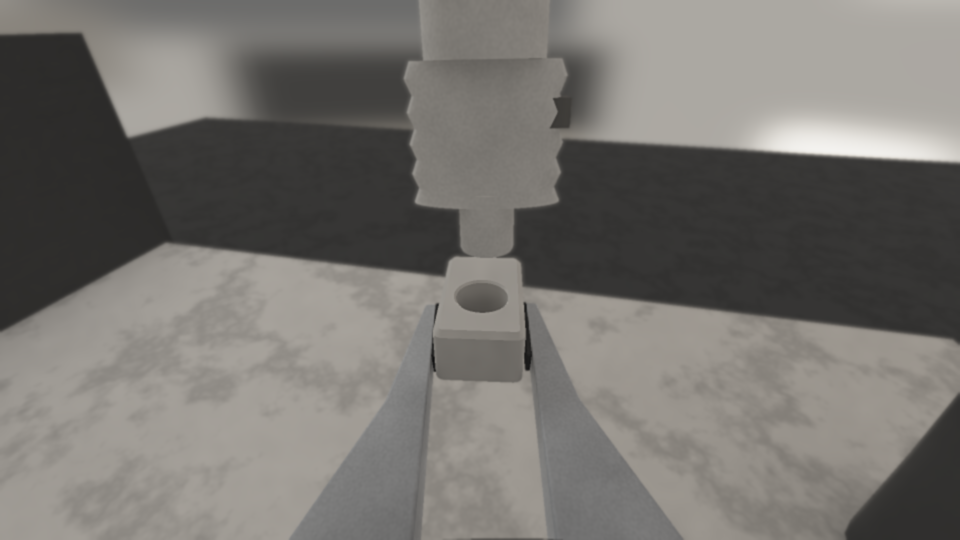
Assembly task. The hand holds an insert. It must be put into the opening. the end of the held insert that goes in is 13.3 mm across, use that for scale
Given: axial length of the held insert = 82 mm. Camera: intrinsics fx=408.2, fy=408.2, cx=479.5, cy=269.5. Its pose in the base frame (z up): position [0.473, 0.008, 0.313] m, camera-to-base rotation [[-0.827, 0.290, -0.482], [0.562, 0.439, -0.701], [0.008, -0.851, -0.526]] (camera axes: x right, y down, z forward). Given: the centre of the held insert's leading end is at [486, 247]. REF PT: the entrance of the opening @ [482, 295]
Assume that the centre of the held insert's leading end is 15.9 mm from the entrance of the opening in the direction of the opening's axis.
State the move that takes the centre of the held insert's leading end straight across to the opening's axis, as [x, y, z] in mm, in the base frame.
[0.1, -1.9, 0.0]
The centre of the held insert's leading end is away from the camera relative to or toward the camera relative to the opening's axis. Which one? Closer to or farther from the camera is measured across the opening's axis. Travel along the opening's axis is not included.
Toward
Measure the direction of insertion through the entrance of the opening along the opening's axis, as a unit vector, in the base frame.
[-0.01, 0.00, -1.00]
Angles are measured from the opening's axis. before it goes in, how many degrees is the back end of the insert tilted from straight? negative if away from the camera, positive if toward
-5°
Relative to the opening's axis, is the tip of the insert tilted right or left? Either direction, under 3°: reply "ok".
ok
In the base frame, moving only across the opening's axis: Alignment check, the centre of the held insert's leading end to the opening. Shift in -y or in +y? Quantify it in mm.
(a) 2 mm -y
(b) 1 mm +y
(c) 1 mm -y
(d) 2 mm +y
a
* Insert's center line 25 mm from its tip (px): [485, 145]
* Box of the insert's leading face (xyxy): [462, 238, 511, 258]
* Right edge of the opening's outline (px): [508, 295]
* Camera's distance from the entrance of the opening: 11.3 cm
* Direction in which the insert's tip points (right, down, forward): [0.02, 0.89, 0.45]
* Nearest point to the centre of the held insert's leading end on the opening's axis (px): [482, 244]
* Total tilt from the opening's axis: 5°
